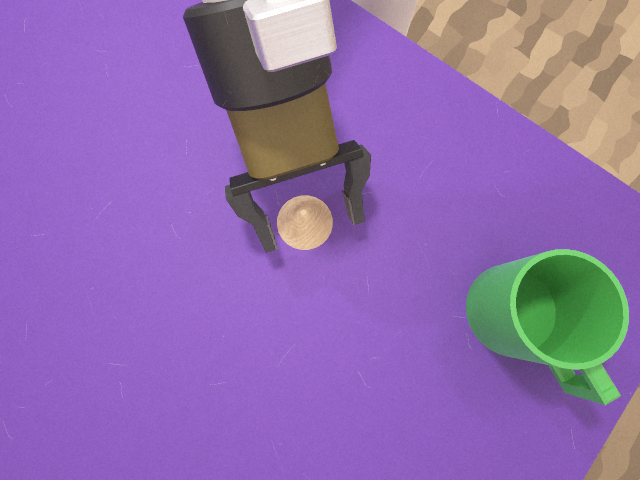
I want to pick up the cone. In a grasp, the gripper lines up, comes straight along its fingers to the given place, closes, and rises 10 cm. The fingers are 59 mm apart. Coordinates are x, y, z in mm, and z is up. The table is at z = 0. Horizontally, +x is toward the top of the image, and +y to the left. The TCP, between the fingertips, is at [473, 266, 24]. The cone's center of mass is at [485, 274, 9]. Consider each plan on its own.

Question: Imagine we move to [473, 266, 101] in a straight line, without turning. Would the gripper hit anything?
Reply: No.

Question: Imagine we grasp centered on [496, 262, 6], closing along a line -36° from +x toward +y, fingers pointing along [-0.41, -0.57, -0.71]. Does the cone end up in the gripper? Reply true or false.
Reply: false

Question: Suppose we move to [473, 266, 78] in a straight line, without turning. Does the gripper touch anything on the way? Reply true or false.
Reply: false
